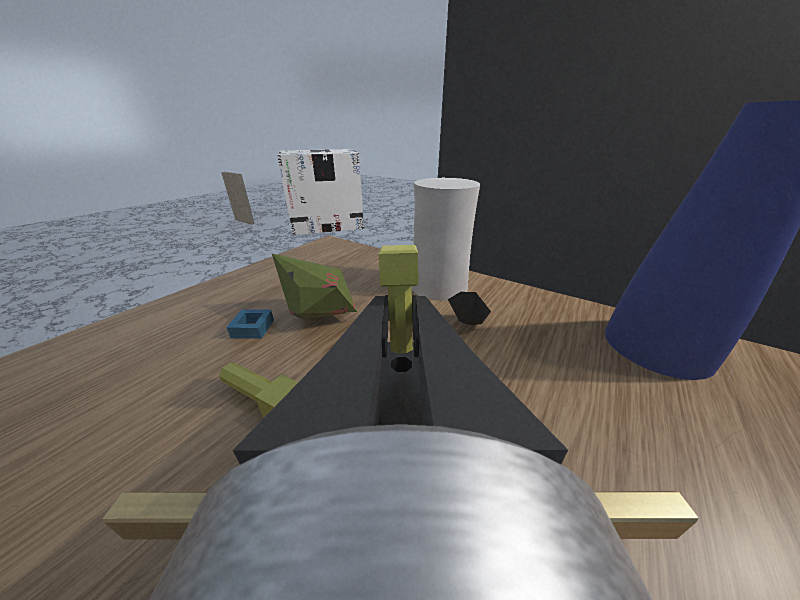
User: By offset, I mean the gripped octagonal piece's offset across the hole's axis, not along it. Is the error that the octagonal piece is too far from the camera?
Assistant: No
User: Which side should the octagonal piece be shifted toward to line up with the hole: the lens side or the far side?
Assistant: the far side
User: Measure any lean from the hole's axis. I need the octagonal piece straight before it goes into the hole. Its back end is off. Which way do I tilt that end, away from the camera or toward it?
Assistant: Toward the camera.
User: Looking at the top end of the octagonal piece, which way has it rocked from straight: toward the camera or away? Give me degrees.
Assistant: Away from the camera, 12°
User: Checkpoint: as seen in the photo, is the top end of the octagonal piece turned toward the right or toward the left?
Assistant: left
